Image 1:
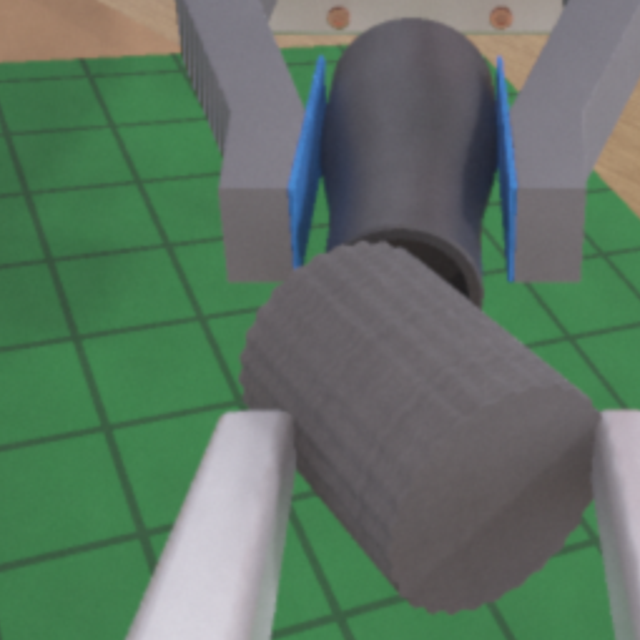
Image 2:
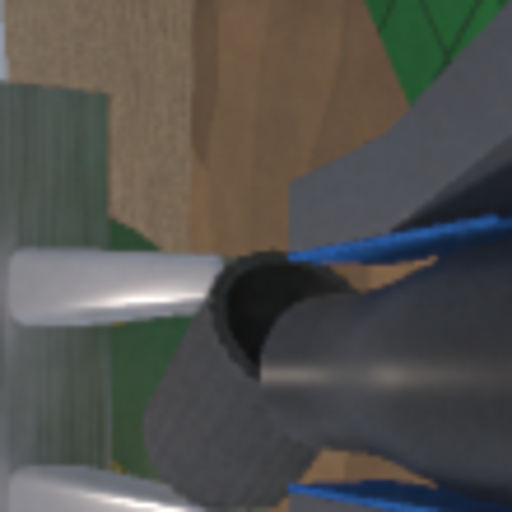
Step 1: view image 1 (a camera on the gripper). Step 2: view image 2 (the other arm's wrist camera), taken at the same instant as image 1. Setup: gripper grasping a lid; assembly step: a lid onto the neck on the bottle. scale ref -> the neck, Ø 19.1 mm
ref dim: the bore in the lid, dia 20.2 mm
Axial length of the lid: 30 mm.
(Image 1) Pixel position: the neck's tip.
(401, 296)

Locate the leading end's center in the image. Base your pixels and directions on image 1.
(341, 343)

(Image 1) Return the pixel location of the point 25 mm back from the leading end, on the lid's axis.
(474, 473)

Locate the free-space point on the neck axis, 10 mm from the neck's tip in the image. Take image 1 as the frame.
(398, 348)

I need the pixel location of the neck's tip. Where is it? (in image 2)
(329, 372)

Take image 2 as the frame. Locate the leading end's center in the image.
(299, 324)

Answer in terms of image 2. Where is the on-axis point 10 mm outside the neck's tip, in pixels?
(293, 372)

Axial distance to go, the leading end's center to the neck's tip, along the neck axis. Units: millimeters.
8.8 mm

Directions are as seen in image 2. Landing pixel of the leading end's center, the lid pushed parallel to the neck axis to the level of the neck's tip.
(330, 321)

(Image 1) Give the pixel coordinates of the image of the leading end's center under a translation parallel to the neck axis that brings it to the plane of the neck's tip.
(347, 298)

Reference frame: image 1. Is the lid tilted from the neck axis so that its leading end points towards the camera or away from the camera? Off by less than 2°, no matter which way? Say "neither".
Away

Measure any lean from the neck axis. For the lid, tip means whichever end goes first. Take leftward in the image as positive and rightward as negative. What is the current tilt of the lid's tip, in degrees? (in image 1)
33.7°

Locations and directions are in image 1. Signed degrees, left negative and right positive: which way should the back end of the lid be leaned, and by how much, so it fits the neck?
-33.7°
